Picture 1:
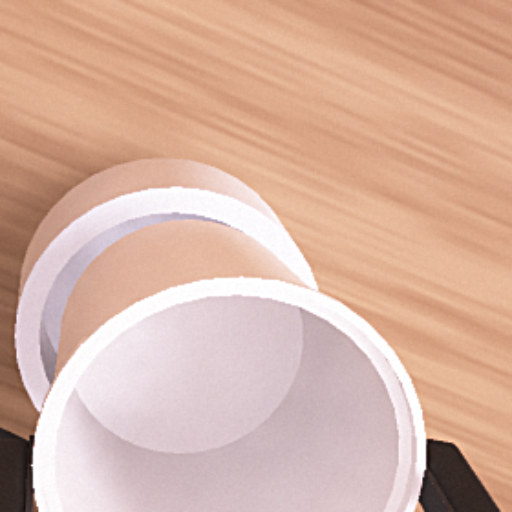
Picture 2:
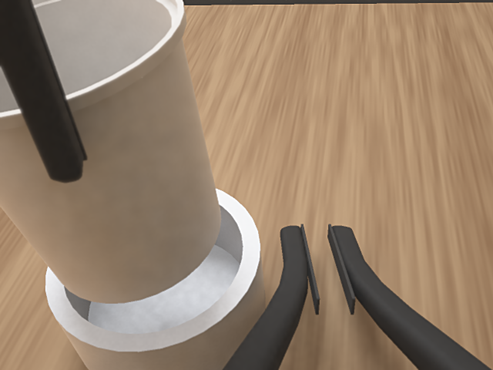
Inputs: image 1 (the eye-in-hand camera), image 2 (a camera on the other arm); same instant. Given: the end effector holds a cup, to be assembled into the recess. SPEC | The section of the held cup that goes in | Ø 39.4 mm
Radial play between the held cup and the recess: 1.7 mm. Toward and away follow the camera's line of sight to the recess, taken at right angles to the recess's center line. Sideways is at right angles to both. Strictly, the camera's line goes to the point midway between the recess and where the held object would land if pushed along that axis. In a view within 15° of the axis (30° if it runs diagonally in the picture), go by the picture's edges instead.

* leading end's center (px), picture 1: (183, 342)
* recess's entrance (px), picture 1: (168, 338)
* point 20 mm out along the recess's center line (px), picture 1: (180, 387)
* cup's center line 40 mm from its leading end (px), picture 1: (218, 440)
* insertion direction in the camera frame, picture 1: [0.00, -0.38, 0.93]
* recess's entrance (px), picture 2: (153, 252)
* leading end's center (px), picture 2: (137, 229)
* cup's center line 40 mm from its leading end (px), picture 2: (67, 79)
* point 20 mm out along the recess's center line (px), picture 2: (133, 192)
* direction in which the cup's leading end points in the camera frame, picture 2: [0.16, 0.72, 0.68]
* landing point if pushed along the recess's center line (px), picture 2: (144, 249)
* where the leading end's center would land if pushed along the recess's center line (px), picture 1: (179, 326)
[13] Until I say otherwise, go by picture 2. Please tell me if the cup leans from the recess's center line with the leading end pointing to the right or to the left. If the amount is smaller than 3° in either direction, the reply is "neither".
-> right
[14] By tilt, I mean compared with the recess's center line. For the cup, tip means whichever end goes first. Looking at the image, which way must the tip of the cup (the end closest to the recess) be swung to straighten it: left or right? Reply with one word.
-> left
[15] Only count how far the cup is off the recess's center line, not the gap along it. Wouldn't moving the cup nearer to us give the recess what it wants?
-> Yes
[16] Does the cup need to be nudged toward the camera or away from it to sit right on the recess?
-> Toward it
